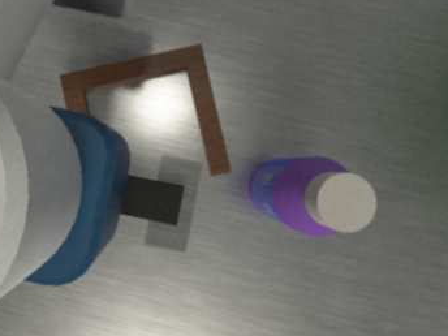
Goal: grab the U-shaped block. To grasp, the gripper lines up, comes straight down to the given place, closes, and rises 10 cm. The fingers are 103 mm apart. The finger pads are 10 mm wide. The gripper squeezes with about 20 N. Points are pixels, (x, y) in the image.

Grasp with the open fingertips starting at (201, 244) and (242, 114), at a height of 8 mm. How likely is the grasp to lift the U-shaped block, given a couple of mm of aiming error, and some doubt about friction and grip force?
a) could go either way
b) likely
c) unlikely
c
